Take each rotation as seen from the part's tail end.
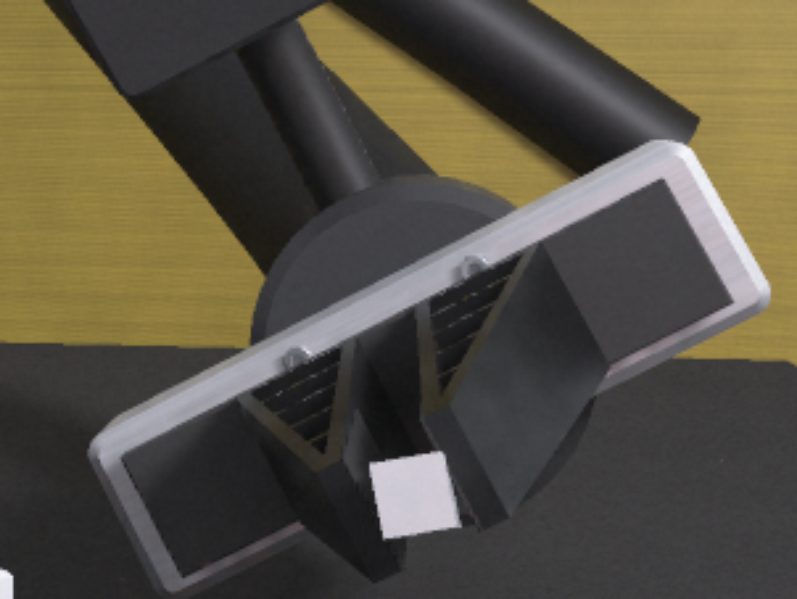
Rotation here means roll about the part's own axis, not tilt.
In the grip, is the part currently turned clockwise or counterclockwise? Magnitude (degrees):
15.8 degrees counterclockwise
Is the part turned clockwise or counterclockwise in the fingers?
Counterclockwise
